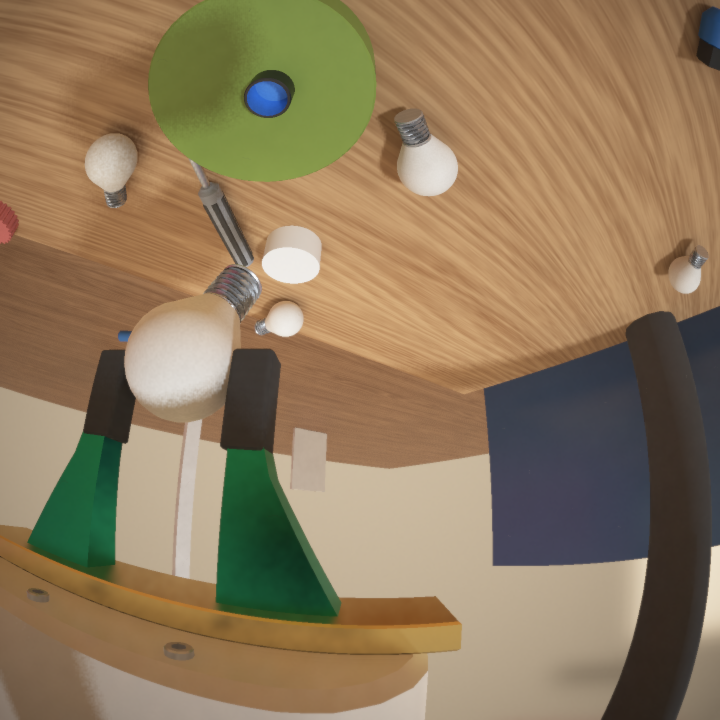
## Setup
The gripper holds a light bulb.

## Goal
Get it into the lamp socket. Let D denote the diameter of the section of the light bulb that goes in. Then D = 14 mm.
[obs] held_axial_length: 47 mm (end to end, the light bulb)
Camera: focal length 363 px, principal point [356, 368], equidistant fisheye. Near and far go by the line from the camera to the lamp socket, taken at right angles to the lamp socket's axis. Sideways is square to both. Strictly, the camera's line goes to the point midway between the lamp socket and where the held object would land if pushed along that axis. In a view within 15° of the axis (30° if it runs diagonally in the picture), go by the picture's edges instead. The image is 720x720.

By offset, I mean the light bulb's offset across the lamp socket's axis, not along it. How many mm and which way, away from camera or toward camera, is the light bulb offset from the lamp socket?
22.4 mm away from the camera.
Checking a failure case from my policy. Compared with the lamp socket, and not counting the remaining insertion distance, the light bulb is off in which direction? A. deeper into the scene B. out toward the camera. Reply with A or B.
A
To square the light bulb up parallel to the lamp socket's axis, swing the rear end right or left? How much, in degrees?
Right, 21°
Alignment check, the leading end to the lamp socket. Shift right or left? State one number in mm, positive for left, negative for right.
11.8
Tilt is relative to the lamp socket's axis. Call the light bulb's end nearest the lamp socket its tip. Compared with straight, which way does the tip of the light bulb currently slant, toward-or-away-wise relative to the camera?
Away from the camera
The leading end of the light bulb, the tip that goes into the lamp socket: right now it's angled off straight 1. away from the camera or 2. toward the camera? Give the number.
1
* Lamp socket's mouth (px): [267, 98]
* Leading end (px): [242, 281]
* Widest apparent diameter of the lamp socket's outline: 41 px
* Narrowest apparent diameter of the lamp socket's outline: 34 px
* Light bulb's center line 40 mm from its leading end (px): [165, 386]
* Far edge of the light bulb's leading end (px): [238, 294]
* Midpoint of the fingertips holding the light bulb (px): [183, 356]
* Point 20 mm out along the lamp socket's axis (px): [255, 123]
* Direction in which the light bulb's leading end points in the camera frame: [0.30, -0.76, 0.58]
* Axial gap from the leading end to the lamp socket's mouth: 69.3 mm
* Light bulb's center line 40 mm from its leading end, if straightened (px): [219, 412]
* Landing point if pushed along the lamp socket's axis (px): [278, 150]
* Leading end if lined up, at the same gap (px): [215, 221]
